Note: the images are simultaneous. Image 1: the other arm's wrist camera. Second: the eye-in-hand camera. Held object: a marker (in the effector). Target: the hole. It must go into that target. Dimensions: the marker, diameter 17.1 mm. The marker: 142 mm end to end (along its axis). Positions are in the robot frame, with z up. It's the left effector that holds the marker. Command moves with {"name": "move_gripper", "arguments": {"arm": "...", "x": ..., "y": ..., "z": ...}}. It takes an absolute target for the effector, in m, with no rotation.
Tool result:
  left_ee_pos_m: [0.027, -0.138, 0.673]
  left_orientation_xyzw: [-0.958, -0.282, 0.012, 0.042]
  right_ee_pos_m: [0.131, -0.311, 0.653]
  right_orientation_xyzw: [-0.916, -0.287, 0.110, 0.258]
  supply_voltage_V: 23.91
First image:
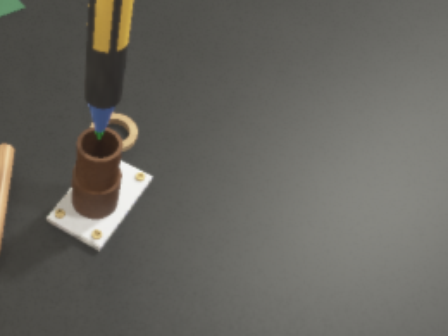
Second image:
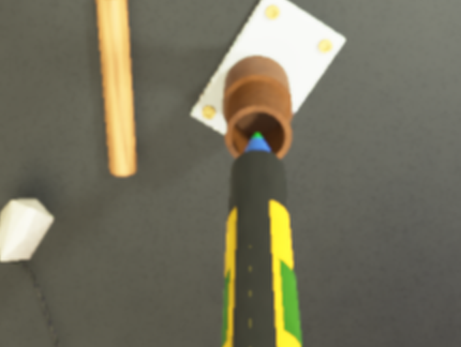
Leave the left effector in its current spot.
{"name": "move_gripper", "arguments": {"arm": "left", "x": 0.027, "y": -0.138, "z": 0.673}}
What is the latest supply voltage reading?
23.91 V
